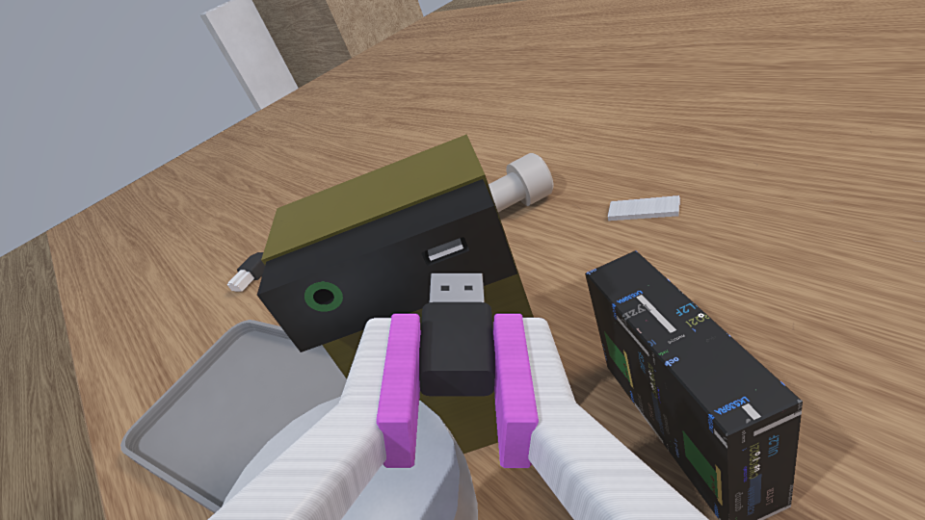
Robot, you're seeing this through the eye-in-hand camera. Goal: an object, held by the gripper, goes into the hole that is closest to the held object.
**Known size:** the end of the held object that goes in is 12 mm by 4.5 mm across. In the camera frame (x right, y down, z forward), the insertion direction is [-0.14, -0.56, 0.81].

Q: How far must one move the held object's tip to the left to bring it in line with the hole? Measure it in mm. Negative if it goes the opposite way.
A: +1.1

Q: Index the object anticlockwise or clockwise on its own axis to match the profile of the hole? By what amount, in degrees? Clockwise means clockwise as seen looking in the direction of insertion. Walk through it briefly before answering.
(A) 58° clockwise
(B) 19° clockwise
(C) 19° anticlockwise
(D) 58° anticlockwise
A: Across its tip, its midline runs from (431, 280) to (482, 280)
Matched to the hole, that would run from (433, 286) to (480, 273)
So it's rolled about 19° clockwise
=> C

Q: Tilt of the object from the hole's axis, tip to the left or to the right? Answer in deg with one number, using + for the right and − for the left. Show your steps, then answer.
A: Tip at (456, 280)
30 mm back along its center line: (457, 377)
If it were straight, that would be at (479, 373)
The difference has a component of 22.9 px to the left
At about 5.29 px/mm, that's 22.9 / 5.29 = 4.3 mm
Its tail end leans asin(4.3 / 30) = 8° that way, so its tip points to the right
=> +8

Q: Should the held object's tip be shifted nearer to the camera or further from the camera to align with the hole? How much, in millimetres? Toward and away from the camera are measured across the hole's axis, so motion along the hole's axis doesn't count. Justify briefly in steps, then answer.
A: Tip at (456, 280), hole at (445, 251)
Gap along the axis ≈ 18.6 mm
Pushed straight in, it lands at (446, 239)
Its miss has a component of 11.7 px nearer to the camera
Scale that way ≈ 3.12 px/mm
Offset = 11.7 / 3.12 = 3.7 mm
=> further, 3.7 mm
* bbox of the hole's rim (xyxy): [420, 236, 469, 266]
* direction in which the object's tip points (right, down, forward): [0.01, -0.59, 0.80]
